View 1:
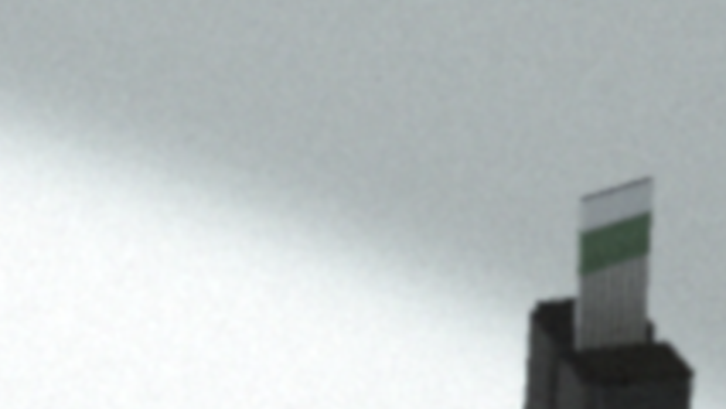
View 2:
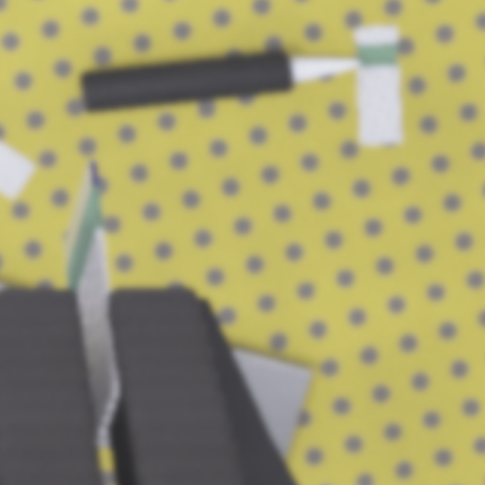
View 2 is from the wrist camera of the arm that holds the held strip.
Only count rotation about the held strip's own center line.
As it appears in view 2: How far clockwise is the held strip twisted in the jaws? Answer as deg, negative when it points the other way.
13

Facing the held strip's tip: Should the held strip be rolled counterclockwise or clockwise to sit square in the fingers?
clockwise
